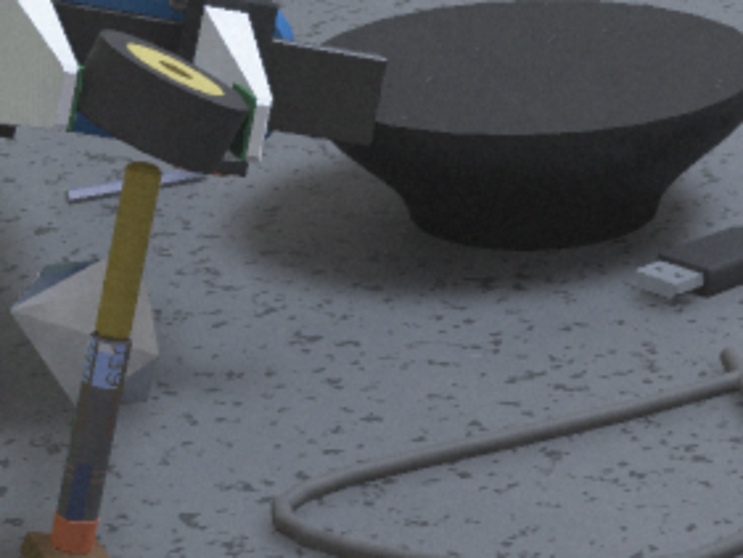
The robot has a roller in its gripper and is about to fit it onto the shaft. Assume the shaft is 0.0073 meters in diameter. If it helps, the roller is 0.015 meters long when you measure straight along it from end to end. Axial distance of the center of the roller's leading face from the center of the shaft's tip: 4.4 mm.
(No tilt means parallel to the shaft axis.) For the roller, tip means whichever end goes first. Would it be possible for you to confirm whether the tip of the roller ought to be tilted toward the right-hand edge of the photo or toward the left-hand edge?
It ought to be tilted toward the right-hand edge.

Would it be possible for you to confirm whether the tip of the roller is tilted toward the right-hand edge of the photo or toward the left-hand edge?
It is tilted toward the left-hand edge.

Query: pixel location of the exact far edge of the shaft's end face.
(145, 161)

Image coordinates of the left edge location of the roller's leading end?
(67, 98)

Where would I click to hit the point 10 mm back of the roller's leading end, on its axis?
(164, 91)

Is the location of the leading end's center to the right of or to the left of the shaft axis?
left

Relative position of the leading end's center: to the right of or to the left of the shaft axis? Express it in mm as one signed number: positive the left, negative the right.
1.7

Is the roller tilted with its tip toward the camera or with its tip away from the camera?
It's tilted 2.1° with its tip toward the camera.

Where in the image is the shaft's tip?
(145, 164)

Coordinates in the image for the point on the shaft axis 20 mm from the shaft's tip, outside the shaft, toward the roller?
(164, 66)

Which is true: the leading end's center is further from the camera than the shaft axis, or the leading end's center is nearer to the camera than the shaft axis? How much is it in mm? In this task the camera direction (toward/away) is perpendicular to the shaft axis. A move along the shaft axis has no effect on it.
further, 5.6 mm

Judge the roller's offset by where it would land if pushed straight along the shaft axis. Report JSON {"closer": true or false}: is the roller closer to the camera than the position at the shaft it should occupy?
{"closer": false}

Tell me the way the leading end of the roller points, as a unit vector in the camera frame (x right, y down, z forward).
[-0.46, 0.86, 0.21]

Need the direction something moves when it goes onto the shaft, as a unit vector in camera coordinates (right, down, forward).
[-0.20, 0.94, 0.27]

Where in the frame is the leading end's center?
(141, 135)

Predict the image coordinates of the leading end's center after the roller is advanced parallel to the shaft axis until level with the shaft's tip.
(137, 156)
